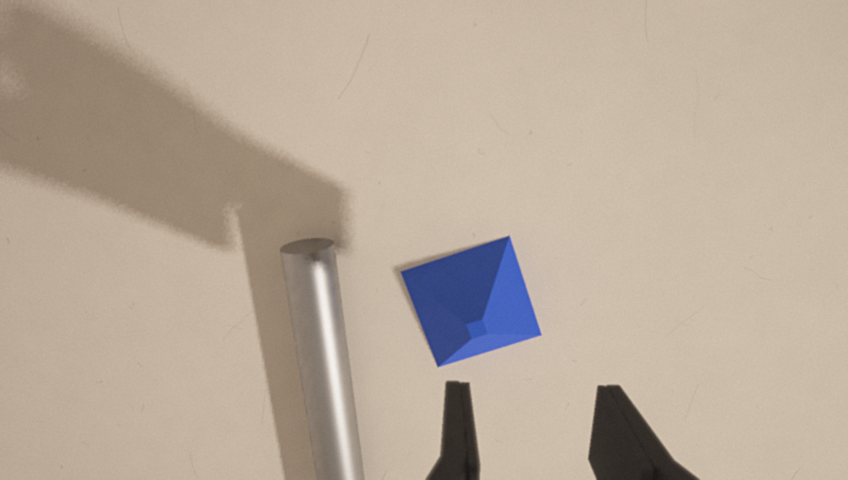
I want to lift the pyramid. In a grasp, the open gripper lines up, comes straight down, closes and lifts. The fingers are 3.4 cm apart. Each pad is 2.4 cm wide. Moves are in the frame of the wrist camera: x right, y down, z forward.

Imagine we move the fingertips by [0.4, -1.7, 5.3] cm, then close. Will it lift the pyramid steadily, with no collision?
No

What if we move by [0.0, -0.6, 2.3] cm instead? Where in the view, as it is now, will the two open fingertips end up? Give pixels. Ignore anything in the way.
[461, 376] and [569, 379]
